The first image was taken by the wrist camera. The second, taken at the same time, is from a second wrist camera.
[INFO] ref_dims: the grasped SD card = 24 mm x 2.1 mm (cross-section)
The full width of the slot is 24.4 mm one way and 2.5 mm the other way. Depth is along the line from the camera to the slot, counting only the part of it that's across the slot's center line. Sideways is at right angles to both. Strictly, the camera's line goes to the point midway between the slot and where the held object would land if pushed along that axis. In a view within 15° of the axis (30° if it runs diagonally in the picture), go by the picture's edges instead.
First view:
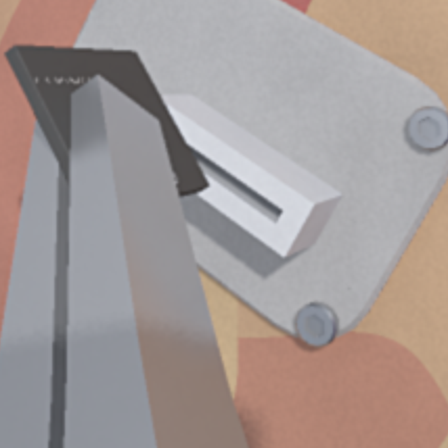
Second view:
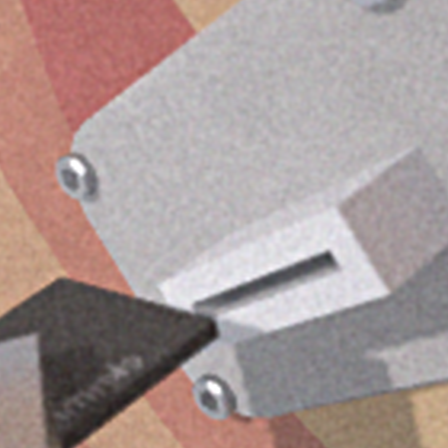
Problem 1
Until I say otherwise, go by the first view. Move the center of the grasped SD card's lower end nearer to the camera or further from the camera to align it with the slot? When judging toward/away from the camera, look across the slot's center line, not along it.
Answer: Nearer
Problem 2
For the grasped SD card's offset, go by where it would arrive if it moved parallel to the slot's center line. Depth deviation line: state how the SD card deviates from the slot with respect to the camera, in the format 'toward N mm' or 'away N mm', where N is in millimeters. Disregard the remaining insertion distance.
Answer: away 2.5 mm
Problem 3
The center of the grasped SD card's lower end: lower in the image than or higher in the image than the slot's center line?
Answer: Higher
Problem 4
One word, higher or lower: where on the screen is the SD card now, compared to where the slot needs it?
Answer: higher
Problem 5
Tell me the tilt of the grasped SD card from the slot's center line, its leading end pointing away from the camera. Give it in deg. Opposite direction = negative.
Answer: 0.0
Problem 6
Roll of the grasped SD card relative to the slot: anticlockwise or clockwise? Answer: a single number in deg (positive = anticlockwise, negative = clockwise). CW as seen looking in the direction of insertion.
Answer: -27.5
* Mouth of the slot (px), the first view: (216, 172)
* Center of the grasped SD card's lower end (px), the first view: (167, 119)
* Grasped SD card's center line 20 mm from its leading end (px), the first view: (99, 125)
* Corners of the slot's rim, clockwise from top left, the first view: (161, 125), (283, 210), (275, 223), (154, 138)
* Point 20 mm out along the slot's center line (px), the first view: (156, 184)
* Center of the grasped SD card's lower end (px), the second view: (135, 303)
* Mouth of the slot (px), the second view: (259, 288)
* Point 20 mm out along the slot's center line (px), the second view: (129, 387)
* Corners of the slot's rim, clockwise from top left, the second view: (189, 303), (329, 249), (343, 270), (201, 321)
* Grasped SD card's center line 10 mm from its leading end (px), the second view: (69, 349)
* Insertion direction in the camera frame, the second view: [0.74, -0.47, 0.48]
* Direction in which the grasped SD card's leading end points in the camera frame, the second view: [0.74, -0.47, 0.48]
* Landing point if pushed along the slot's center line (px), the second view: (192, 263)
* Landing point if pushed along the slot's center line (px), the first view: (194, 117)
